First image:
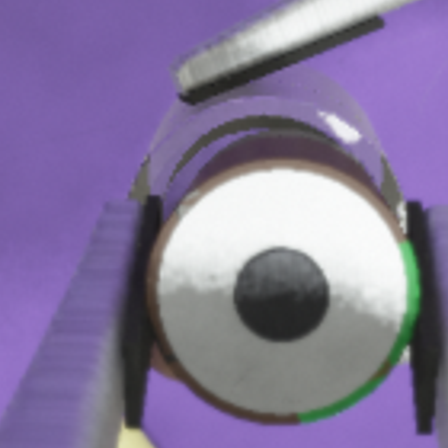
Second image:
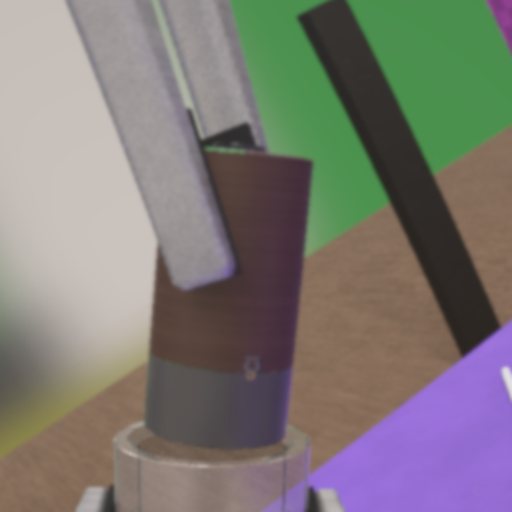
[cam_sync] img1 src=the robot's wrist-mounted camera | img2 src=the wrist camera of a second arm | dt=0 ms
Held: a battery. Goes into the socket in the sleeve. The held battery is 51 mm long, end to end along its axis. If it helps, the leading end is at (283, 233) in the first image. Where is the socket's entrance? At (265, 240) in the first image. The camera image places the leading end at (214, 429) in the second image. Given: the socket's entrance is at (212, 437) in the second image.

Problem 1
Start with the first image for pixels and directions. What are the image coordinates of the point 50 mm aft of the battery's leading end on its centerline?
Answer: (281, 293)
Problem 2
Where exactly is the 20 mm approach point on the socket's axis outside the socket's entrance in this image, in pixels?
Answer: (265, 274)
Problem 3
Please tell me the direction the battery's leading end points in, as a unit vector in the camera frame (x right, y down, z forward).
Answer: [0.02, 0.04, 1.00]
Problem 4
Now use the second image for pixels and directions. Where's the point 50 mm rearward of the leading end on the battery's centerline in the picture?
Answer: (239, 151)
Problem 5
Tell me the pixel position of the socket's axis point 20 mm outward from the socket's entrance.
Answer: (213, 330)
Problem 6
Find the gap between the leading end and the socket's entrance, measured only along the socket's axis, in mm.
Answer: 2 mm
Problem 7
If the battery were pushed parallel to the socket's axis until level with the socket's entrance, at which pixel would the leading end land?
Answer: (214, 440)
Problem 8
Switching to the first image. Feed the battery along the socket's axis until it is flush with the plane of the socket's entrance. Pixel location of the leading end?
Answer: (282, 230)
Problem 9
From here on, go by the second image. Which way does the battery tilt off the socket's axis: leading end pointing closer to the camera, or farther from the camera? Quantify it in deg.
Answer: farther, 1°
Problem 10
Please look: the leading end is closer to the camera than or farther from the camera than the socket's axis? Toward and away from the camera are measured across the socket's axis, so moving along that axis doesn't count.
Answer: closer
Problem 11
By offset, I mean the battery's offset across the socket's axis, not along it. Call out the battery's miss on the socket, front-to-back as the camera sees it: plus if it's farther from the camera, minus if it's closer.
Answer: -2 mm
